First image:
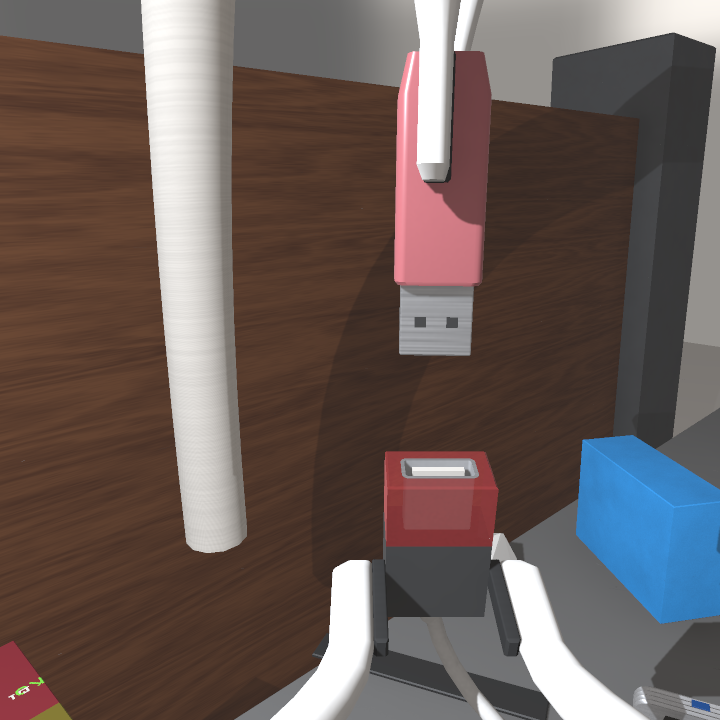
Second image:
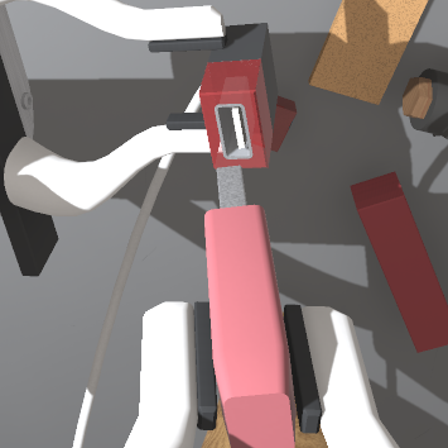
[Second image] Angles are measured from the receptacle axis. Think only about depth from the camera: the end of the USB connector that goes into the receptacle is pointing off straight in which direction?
Away from the camera

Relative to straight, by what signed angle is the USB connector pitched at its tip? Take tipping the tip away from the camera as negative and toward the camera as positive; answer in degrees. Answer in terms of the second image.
-3°

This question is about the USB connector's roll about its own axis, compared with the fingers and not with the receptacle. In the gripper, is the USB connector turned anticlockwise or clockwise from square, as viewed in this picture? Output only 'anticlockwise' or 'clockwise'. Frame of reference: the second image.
anticlockwise

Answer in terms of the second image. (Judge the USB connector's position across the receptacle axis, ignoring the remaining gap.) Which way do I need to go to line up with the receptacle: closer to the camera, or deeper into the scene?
Deeper into the scene.

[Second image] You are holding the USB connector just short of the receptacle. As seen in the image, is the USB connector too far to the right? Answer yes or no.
Yes

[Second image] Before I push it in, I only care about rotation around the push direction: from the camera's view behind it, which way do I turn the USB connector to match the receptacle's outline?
Counterclockwise

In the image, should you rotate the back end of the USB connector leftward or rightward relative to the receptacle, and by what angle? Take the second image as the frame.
Leftward, 11°

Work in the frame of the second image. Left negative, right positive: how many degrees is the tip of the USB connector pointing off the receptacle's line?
-11°
